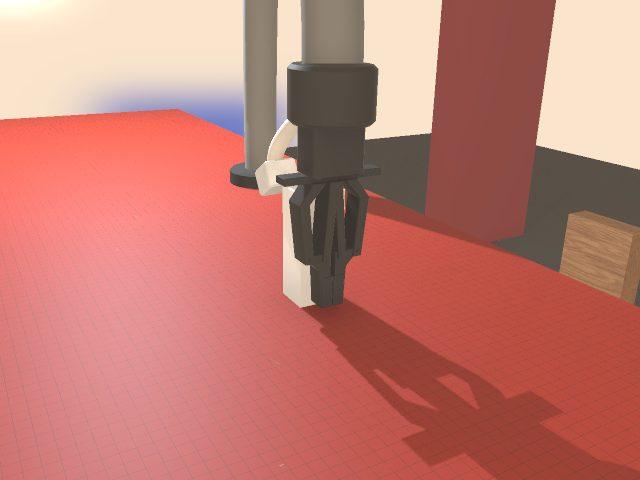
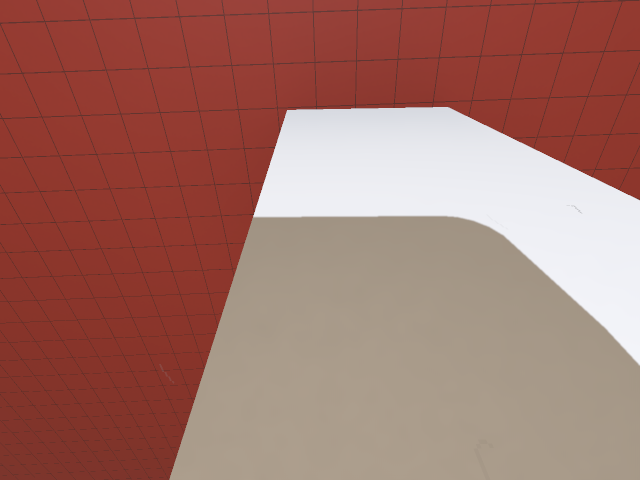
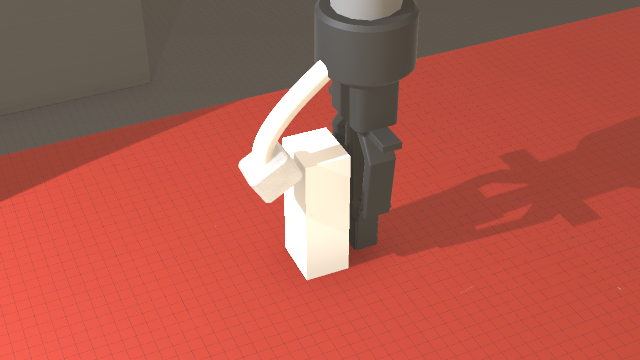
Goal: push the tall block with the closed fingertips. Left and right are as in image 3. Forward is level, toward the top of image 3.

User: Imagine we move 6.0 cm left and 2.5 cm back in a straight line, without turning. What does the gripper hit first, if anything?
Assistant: The tall block
